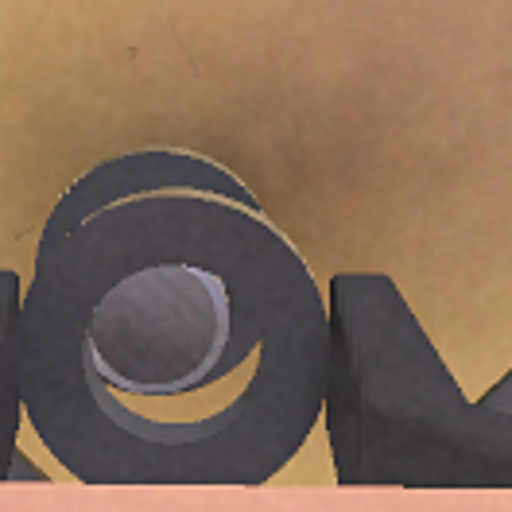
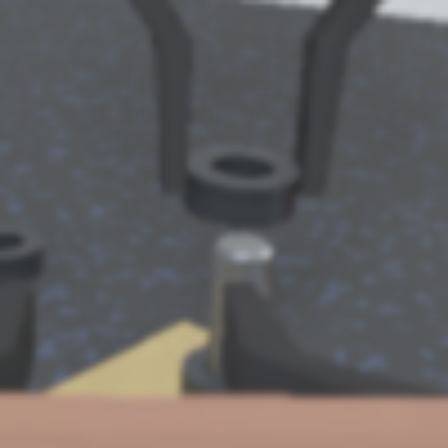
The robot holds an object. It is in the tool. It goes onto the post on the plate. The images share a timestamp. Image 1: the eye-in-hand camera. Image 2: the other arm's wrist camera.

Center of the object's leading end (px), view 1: [176, 339]
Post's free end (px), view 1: [153, 322]
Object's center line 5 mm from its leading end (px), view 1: [173, 349]
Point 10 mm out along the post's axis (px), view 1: [151, 345]
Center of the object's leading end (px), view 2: [237, 206]
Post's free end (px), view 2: [243, 244]
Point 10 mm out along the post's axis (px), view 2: [248, 192]
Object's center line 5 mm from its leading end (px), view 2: [241, 180]
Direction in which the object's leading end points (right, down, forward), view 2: [-0.05, 0.85, 0.52]
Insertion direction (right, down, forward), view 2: [-0.02, 0.86, 0.50]
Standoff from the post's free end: 7.3 mm
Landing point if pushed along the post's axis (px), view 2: [234, 244]
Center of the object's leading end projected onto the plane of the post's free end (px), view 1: [176, 323]

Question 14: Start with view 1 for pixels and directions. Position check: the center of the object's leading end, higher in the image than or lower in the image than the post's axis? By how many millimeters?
0.1 mm lower

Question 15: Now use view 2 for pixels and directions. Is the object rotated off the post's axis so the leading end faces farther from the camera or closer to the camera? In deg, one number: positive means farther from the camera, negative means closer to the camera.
1
